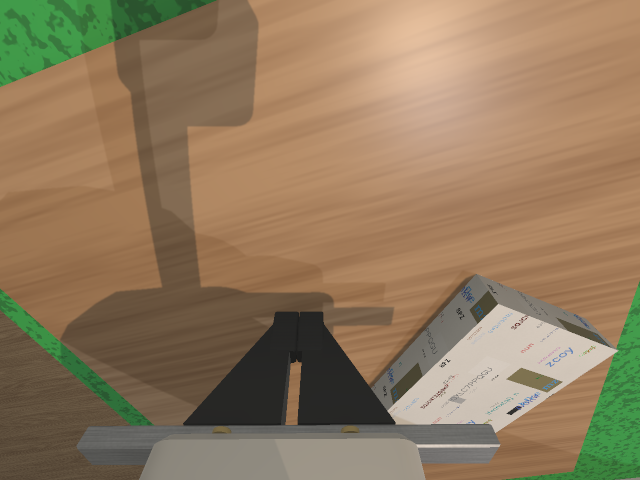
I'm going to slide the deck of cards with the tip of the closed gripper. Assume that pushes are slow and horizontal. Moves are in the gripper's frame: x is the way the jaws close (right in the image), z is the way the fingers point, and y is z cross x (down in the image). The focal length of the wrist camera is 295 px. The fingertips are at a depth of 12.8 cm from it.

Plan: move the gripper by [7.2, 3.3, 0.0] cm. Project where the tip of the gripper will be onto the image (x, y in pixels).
[449, 364]

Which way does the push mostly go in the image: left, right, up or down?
right

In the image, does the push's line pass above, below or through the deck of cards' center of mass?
Through it

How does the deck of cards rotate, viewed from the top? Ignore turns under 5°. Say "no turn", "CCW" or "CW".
no turn
